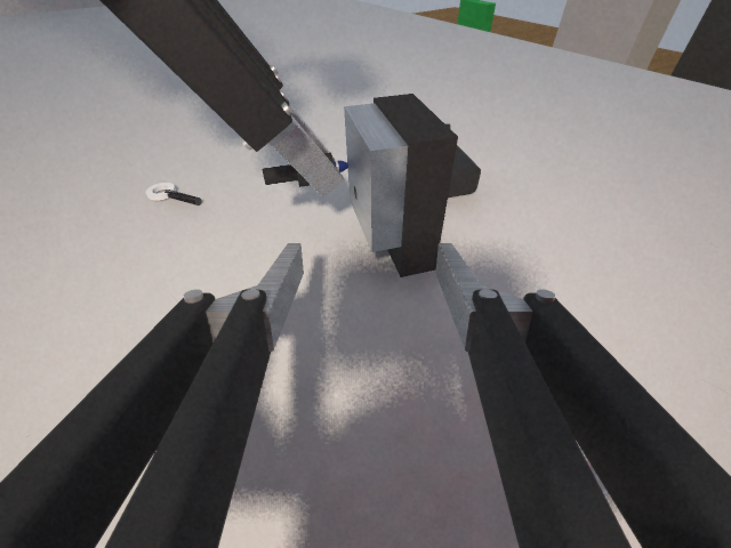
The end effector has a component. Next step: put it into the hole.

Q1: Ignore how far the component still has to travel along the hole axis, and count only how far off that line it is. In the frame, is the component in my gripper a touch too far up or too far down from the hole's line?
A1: up

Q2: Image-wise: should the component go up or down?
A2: Down

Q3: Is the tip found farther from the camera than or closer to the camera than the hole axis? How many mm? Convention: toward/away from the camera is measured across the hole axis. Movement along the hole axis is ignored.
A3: Unclear from this view: somewhere between 2 mm closer and 10 mm farther. I'd look again from closer, or from another side.

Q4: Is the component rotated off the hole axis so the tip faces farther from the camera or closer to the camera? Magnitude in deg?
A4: 1 deg closer

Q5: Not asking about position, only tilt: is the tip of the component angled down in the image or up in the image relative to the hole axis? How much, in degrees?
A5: 1 deg down
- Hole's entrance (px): (355, 192)
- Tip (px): (347, 165)
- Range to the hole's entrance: 16.8 cm
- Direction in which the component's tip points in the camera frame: [0.97, -0.18, 0.17]
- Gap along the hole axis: 0 mm
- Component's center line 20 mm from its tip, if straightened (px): (306, 171)
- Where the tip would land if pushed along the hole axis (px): (348, 165)
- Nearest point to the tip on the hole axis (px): (355, 192)
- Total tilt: 1 deg
